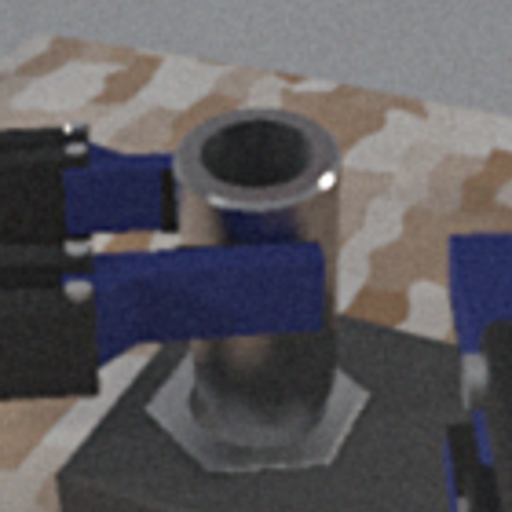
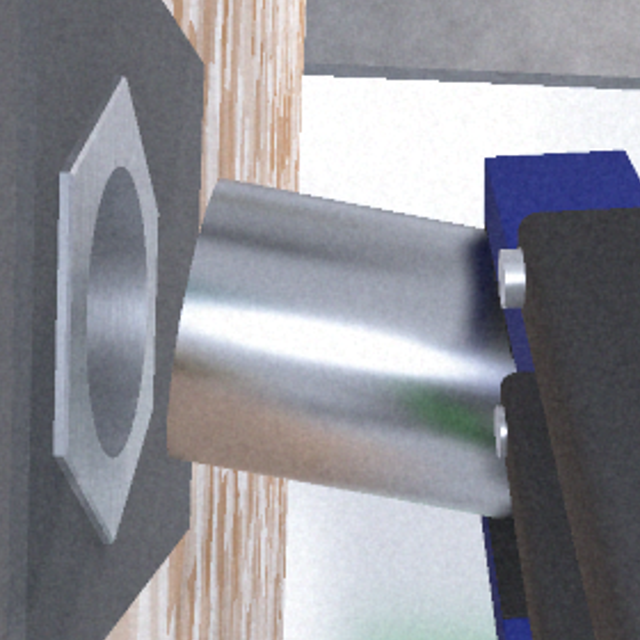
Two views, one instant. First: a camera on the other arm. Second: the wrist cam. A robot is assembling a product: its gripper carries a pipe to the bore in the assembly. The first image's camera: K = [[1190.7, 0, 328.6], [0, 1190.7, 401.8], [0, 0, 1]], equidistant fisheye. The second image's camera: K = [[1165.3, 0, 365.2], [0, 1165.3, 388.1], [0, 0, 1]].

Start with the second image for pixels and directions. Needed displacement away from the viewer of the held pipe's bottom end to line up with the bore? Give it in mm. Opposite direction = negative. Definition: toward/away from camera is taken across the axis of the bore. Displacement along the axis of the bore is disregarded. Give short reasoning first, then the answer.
The second image: tip at (198, 318), bore at (120, 313)
The first image: tip at (265, 374), bore at (258, 400)
Let g be the gap along the axis, d the offset away from the second image's camera, and s the offset downward in the second image
s ≈ 0.2 mm
In the second image it looks 9.3 mm out along the axis: 0.98 g + 0.2 d = 9.3
In the first image it looks 1.7 mm across the axis (right is positive): 0.91 d - 0.42 s = 1.7
Solving: g = 9.1 mm, d = 2.0 mm
Answer: -2.0
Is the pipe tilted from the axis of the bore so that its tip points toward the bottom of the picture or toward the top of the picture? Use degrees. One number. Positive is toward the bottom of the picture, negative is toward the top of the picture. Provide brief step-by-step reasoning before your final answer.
Tip at (198, 318)
30 mm back along its center line: (439, 364)
If it were straight, that would be at (444, 328)
The difference has a component of 35.5 px toward the bottom of the picture
At about 8.16 px/mm, that's 35.5 / 8.16 = 4.4 mm
Its tail end leans asin(4.4 / 30) = 8° that way, so its tip points toward the top of the picture
Answer: -8
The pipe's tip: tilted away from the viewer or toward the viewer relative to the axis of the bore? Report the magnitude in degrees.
toward, 2 deg
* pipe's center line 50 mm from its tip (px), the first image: (259, 216)
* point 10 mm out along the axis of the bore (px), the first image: (258, 368)
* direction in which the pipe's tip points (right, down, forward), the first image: [-0.01, 0.66, 0.75]
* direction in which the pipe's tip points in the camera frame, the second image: [-0.98, -0.18, -0.04]
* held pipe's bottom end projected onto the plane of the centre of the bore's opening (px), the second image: (123, 315)
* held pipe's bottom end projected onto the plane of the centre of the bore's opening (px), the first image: (265, 402)
